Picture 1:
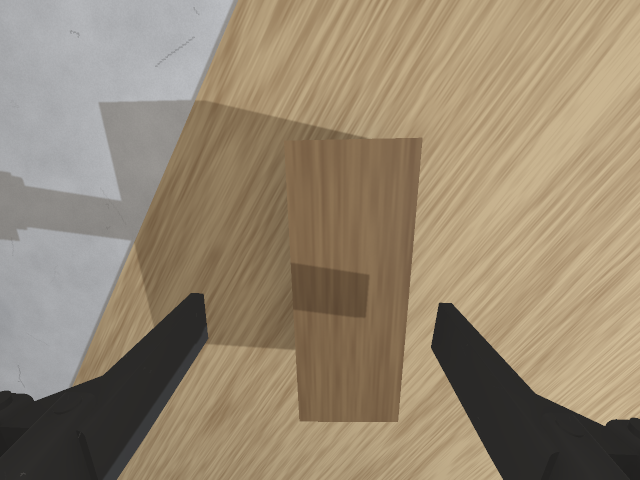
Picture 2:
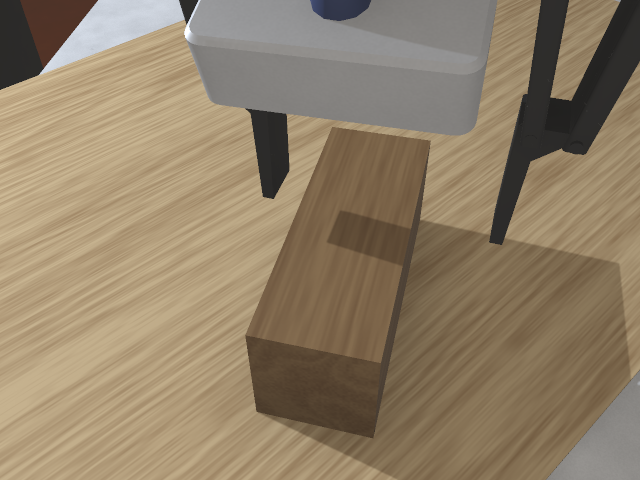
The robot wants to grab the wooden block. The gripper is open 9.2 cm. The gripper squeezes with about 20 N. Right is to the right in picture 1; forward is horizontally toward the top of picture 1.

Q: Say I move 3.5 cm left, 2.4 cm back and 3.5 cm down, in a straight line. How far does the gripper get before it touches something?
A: About 2.5 cm

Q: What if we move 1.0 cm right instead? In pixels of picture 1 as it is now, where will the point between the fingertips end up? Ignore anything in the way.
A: (343, 321)

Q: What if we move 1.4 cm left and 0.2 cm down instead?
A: (285, 318)

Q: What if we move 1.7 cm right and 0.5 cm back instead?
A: (361, 332)

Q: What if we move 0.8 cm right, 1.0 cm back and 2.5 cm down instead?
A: (337, 310)
